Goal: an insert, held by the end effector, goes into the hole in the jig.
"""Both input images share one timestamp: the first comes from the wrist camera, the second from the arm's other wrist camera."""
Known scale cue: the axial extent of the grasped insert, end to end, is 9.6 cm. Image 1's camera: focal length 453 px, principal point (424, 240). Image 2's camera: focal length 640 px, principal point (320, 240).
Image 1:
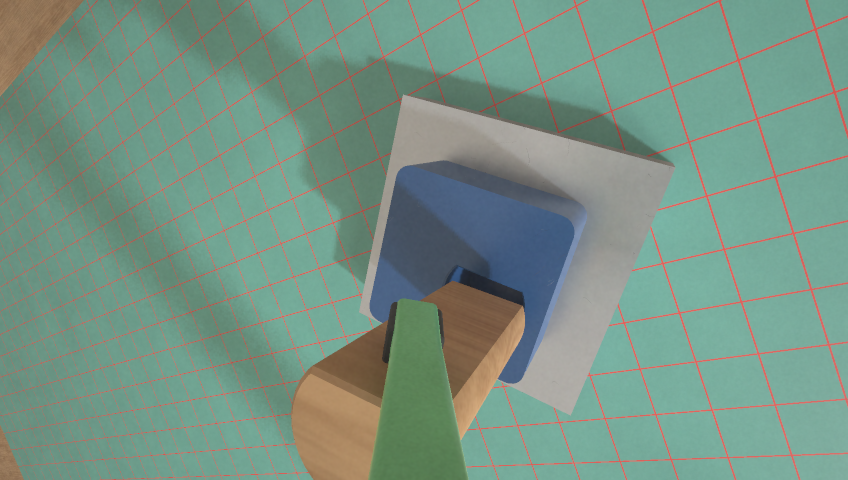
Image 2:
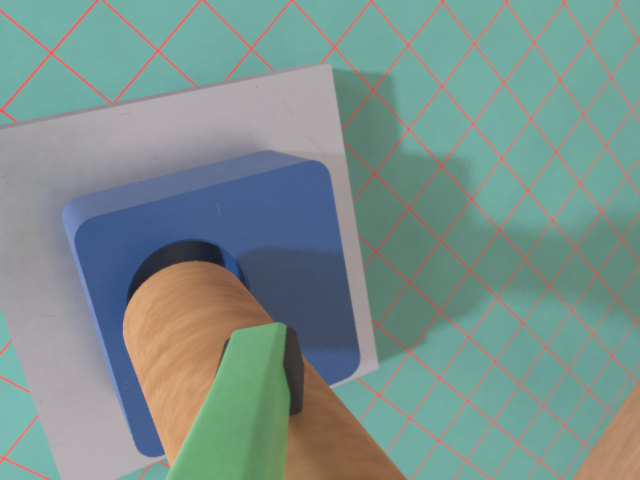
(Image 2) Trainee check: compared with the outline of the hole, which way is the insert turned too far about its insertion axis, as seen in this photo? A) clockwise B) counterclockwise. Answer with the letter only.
B
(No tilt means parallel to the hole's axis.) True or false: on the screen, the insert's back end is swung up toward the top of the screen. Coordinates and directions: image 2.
False
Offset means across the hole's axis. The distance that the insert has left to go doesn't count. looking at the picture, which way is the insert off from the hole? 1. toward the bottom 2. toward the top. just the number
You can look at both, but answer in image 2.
1
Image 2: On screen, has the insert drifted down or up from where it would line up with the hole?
Down
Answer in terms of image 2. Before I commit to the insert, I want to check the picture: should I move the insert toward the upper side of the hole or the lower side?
Move it toward the upper side in the picture.
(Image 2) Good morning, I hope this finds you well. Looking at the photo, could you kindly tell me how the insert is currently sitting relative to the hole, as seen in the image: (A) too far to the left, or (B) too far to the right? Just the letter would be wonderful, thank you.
A
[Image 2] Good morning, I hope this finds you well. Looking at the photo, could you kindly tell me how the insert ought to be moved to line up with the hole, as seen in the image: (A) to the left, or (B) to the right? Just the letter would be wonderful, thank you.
B
